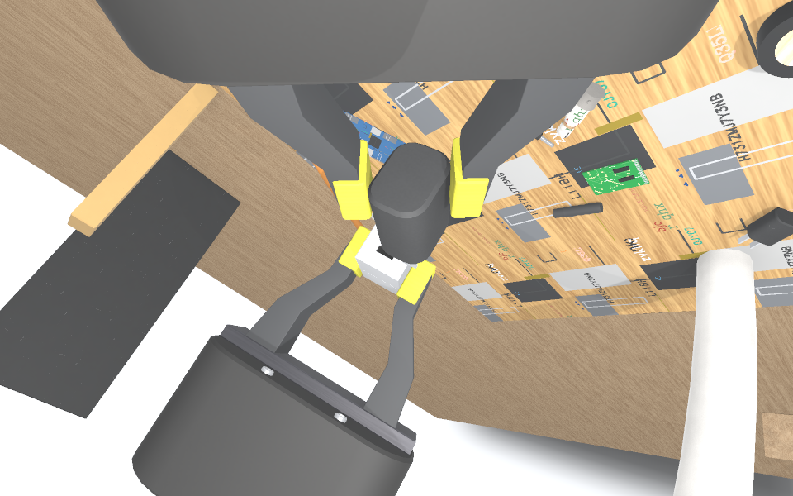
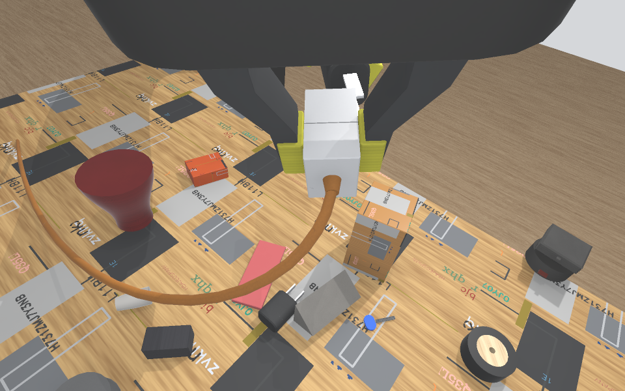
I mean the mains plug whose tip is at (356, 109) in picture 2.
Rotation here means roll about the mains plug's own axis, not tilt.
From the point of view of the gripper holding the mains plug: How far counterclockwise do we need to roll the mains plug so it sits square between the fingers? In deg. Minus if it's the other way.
29.8
